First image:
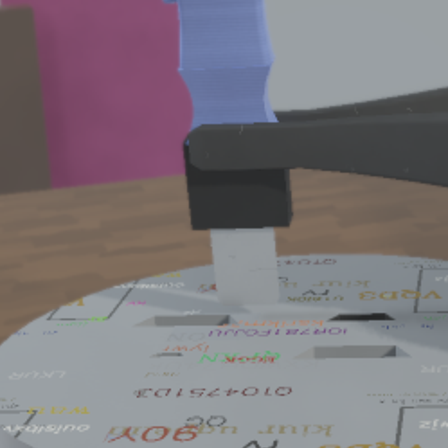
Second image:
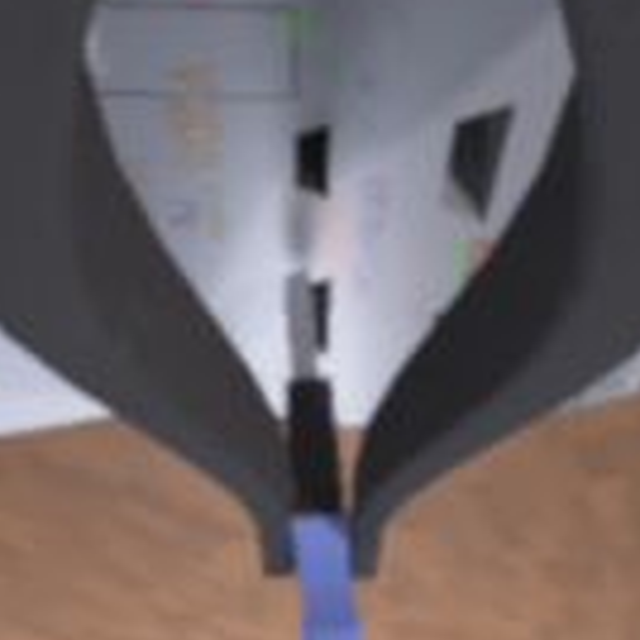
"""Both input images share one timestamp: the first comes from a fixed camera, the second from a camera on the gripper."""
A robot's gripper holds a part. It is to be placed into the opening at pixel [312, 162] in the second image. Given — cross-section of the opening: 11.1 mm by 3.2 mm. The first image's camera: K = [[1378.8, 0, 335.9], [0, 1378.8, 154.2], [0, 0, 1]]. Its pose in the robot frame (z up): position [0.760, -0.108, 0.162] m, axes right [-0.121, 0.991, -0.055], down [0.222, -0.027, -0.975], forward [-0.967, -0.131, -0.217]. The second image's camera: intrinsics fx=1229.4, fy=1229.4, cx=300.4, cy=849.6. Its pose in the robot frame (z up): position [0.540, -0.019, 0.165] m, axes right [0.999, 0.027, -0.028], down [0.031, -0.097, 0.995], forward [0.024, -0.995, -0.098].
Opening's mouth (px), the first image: (361, 317)
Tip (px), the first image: (250, 302)
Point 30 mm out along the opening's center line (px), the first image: (352, 142)
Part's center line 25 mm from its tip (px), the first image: (237, 164)
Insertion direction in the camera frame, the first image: [0.06, 0.97, 0.22]
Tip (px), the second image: (296, 290)
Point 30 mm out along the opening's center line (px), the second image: (303, 450)
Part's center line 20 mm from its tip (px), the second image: (312, 457)
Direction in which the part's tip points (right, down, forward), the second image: [-0.09, -0.99, 0.10]
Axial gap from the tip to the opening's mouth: 2.6 mm
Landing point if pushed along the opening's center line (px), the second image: (296, 269)
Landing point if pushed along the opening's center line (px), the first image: (251, 316)
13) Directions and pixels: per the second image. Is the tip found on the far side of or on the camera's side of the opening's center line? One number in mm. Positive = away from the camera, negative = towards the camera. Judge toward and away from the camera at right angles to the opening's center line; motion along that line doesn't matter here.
19.0
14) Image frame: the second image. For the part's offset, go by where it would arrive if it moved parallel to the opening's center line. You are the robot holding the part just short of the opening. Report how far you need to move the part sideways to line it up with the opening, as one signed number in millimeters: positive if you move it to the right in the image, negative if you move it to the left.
+1.3 mm
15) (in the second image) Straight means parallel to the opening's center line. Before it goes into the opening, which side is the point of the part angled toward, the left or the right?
It's angled toward the left.
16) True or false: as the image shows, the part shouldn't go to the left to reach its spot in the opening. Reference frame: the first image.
True
